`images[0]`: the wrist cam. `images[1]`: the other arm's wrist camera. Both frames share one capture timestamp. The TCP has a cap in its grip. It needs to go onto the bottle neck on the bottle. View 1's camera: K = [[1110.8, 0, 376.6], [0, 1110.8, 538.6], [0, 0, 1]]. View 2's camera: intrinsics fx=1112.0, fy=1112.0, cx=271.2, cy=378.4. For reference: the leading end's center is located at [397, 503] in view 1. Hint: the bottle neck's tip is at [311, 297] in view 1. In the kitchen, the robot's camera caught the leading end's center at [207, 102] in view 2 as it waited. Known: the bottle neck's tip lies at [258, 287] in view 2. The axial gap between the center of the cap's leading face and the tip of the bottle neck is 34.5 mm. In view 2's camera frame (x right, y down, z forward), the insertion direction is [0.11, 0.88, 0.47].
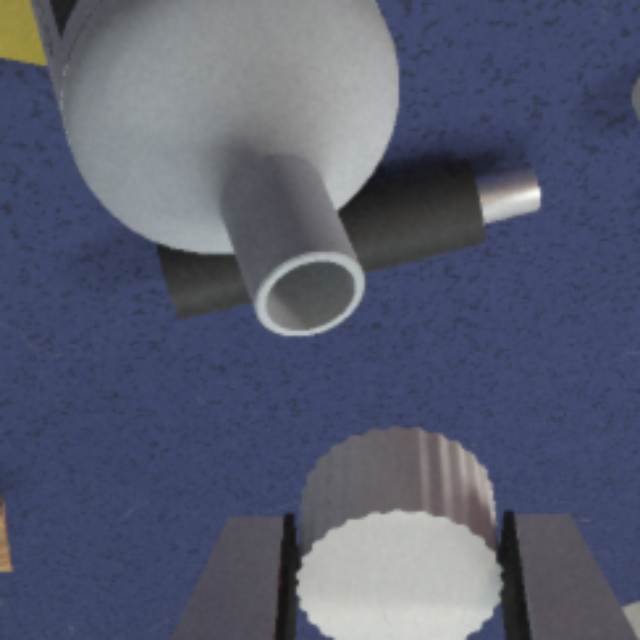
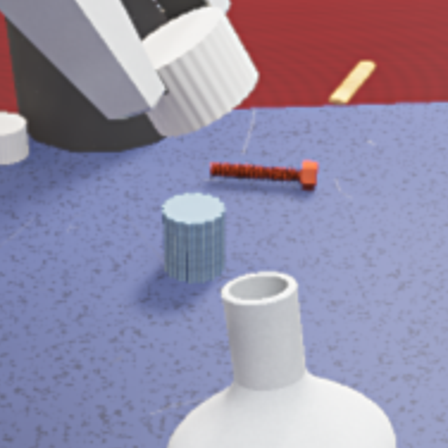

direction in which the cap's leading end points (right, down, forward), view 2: [0.47, 0.70, 0.54]
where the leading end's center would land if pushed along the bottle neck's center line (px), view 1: [303, 268]
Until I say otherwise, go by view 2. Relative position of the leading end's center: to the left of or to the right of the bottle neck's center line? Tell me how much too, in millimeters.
left, 4.7 mm
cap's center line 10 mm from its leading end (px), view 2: [177, 51]
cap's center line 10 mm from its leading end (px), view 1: [399, 572]
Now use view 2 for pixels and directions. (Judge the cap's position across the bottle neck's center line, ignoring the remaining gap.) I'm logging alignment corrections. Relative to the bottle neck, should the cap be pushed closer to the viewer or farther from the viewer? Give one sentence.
It should be pushed closer to the viewer.
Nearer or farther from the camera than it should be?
farther
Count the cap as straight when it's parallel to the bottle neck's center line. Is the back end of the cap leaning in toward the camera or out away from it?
toward
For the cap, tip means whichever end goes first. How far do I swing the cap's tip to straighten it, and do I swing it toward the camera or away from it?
7°, toward the camera
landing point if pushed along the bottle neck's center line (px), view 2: [233, 286]
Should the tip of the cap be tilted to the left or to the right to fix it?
The tip should be tilted to the left.
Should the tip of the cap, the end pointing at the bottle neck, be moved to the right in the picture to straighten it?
No
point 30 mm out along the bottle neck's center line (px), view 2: [238, 127]
